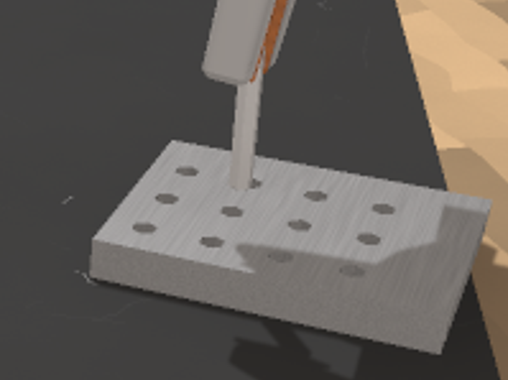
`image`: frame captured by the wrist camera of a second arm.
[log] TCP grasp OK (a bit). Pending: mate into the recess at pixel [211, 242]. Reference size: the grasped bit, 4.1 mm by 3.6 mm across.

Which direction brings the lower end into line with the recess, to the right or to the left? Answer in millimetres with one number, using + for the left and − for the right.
+3.5
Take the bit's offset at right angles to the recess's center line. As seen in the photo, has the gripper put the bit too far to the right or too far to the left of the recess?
It has put it too far to the right.
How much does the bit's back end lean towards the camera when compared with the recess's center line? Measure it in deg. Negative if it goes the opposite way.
+4
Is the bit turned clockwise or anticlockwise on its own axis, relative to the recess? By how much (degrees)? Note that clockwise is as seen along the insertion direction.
Hard to tell from this view: somewhere between 9 degrees clockwise and 41 degrees anticlockwise. A closer look or another angle would help.
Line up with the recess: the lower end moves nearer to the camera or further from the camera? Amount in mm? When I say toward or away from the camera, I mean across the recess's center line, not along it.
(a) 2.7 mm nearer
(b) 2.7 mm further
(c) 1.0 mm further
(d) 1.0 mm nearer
a
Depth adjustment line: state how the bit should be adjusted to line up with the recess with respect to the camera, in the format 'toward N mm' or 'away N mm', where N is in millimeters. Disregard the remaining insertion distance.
toward 2.7 mm
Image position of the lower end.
(240, 185)
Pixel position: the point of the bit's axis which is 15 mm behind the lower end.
(247, 106)
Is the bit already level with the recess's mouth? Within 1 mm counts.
No
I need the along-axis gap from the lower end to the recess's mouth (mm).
10.0 mm
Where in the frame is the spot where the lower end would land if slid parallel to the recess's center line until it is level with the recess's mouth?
(232, 237)
